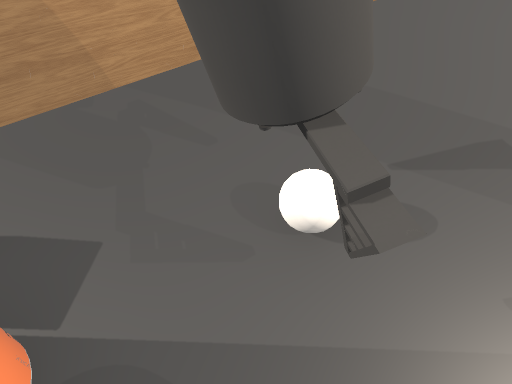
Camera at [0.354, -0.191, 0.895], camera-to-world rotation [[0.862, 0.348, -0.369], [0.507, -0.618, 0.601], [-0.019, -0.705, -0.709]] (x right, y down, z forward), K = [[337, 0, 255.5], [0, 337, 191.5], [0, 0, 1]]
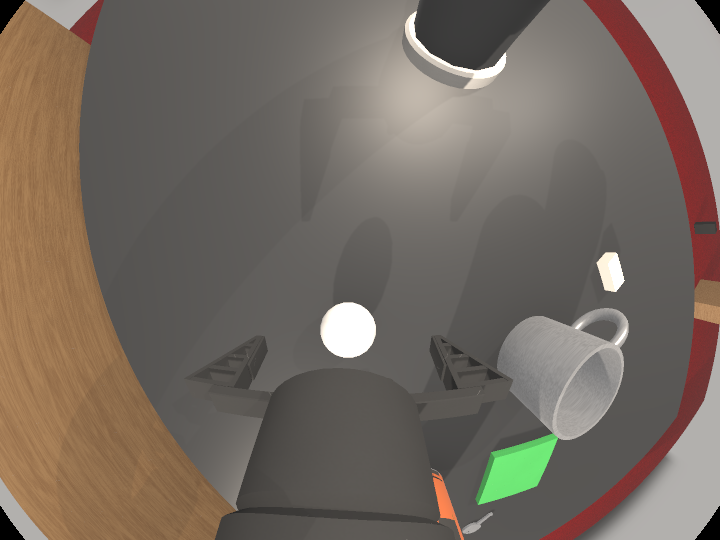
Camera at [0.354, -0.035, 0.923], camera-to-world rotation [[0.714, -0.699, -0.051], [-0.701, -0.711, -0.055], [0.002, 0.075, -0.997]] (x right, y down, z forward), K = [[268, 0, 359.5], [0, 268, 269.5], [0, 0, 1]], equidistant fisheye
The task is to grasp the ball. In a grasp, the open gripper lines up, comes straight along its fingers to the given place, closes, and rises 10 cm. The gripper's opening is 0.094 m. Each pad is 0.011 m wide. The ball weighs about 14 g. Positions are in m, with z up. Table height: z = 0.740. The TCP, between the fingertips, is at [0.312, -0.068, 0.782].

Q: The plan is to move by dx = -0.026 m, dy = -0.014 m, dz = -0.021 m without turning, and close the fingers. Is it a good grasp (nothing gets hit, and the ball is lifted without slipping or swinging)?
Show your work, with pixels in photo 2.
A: Open fingertips: [268, 371] and [406, 373]
Their height above the table: 0.021 m
Way in: clear.
Between the pads: nothing. They close 0.010 m to the side of it.
Answer: No.

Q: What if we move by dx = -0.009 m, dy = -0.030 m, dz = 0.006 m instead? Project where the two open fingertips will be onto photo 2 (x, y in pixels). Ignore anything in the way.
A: [291, 391] and [452, 388]

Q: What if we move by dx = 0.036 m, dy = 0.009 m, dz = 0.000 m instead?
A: [295, 290] and [464, 287]

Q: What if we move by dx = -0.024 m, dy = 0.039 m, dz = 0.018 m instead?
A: [184, 329] and [350, 337]

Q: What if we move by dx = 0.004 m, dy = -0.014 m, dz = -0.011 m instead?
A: [293, 349] and [444, 347]

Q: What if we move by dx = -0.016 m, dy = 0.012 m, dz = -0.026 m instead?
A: [252, 332] and [391, 334]
